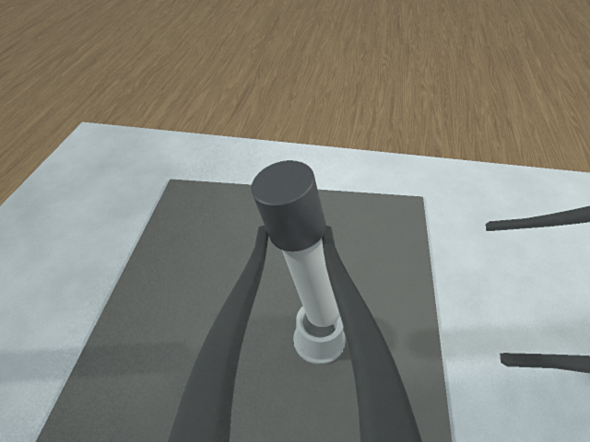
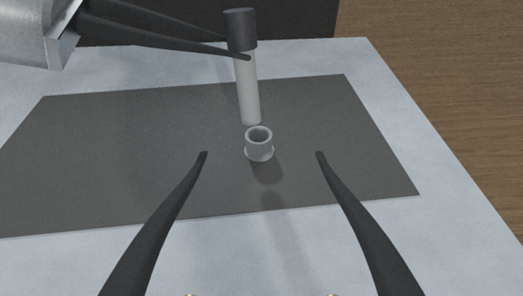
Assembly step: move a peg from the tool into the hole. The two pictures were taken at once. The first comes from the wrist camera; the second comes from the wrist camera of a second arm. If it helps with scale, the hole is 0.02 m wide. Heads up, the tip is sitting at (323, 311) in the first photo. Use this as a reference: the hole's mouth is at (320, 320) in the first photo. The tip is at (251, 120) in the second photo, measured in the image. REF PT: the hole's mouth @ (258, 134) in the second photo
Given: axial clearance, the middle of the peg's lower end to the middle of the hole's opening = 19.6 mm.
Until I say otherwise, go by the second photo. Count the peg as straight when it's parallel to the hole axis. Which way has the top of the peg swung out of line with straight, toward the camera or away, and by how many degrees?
Away from the camera, 11°
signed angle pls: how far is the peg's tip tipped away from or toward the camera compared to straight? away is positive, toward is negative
-11°
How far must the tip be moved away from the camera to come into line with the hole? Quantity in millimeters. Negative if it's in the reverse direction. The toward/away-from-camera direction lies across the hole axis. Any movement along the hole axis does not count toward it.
2.3
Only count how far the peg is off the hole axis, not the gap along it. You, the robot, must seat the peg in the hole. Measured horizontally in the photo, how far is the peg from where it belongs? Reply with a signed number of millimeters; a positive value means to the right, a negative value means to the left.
-6.2 mm
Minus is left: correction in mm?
6.2 mm
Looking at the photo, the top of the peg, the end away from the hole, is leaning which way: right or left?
left
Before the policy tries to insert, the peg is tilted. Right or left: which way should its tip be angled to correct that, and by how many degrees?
Left, 3 degrees
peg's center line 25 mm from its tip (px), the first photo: (315, 284)
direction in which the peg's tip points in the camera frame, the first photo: [0.21, 0.67, 0.72]
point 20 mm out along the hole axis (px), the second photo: (258, 118)
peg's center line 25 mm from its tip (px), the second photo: (248, 95)
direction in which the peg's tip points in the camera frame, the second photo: [0.08, 0.83, 0.56]
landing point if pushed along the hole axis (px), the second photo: (252, 136)
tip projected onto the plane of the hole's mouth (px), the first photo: (322, 330)
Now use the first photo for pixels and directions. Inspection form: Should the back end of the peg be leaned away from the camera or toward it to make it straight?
The back end should be leaned 2° away from the camera.
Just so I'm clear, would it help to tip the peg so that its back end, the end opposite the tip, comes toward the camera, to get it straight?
No
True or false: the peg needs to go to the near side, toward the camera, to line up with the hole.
False
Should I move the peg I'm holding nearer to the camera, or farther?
I should move it farther.
